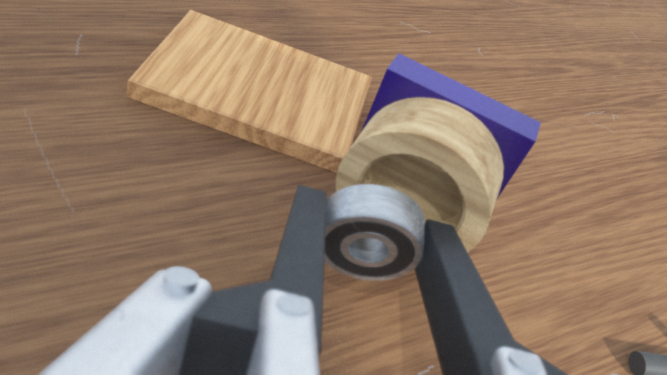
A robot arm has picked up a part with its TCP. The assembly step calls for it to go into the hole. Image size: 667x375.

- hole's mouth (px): (409, 201)
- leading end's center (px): (372, 219)
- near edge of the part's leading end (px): (390, 187)
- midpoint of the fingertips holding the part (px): (370, 226)
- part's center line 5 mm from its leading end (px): (370, 237)
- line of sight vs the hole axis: 40°
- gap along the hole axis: 7 mm
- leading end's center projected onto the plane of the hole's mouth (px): (382, 201)
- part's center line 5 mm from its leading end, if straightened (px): (364, 233)
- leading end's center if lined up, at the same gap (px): (400, 220)

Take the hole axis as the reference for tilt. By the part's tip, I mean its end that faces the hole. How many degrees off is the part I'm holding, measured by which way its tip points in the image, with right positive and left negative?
-17°

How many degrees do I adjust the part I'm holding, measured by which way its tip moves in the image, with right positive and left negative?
17°

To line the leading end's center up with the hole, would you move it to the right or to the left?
right

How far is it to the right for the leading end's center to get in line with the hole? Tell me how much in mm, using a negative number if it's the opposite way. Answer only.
5

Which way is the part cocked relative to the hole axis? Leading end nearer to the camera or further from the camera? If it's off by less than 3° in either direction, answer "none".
nearer

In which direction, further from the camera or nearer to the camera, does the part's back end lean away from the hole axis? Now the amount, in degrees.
further, 6°

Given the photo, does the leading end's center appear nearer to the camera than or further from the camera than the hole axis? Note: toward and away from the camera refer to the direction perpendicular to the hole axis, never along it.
further

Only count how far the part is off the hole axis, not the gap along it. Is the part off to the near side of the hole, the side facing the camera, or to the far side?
far
